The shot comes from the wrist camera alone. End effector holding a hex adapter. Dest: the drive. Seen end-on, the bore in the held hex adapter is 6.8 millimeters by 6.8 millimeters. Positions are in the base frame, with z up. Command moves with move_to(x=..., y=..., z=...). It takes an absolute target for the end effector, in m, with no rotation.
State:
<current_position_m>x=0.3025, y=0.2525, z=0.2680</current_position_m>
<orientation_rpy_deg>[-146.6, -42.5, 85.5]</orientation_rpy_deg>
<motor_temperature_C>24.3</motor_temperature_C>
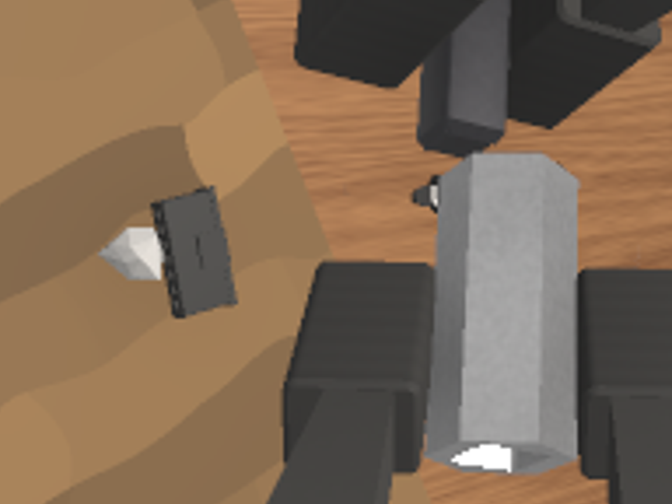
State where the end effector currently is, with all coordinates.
x=0.3025, y=0.2525, z=0.2680
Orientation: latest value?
[-146.6, -42.5, 85.5]
